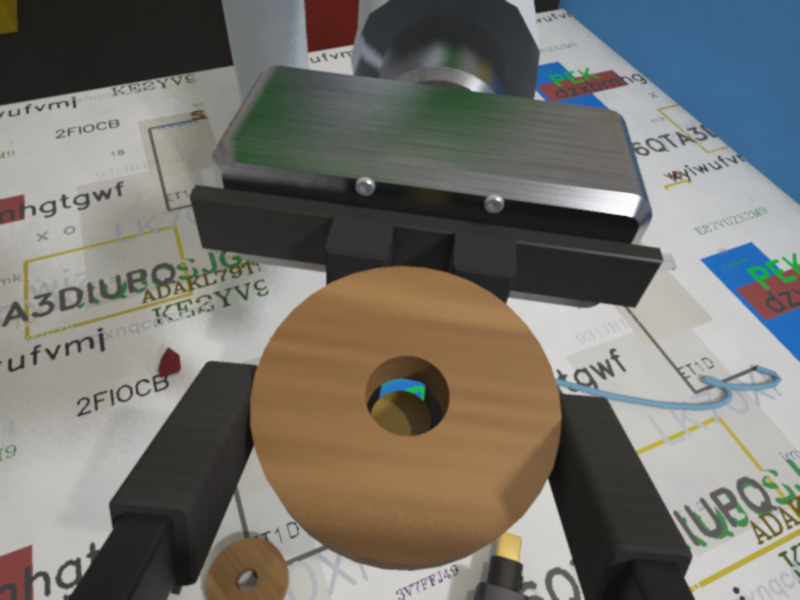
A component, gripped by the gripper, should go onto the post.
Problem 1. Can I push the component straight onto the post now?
Yes. It's lined up and straight, so guide it straight on.

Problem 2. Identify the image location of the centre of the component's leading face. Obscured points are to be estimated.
x=403, y=414

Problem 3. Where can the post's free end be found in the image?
x=400, y=418

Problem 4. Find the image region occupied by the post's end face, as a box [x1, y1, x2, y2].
[370, 390, 430, 448]

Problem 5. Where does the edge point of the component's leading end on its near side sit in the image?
x=377, y=568

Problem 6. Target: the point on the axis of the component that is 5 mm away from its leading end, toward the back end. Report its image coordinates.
x=405, y=404

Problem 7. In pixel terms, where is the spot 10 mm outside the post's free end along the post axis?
x=404, y=397

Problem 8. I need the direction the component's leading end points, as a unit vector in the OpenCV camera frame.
[-0.05, 0.51, 0.86]

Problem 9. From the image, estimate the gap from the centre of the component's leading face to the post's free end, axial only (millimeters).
1.6 mm

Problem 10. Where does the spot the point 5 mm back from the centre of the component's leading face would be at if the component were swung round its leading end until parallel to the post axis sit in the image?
x=405, y=404

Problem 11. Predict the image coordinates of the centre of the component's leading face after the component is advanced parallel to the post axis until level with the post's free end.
x=403, y=417

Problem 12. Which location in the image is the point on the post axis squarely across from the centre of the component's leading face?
x=401, y=415

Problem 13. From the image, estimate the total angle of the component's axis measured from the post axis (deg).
0°
